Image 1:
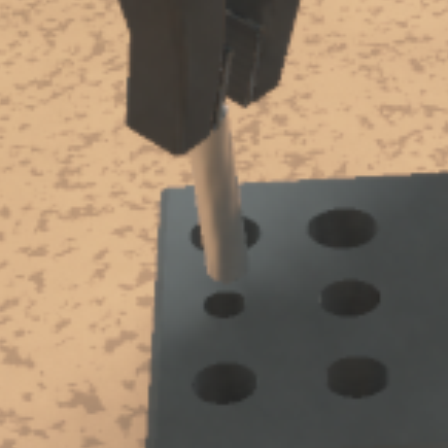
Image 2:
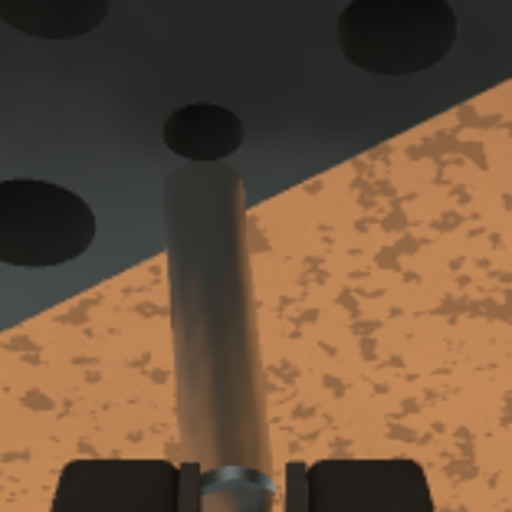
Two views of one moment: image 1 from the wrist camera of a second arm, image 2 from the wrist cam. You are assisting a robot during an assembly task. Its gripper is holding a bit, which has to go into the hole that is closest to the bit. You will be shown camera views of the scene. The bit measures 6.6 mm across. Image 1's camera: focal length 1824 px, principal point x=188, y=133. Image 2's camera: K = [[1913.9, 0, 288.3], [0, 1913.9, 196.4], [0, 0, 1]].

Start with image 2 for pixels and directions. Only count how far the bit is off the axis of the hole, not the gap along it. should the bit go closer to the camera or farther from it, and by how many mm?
farther from the camera, 1 mm

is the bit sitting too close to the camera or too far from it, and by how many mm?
too close to the camera, 1 mm

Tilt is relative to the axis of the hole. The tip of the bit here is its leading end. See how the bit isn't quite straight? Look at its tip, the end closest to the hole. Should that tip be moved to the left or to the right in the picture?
Right
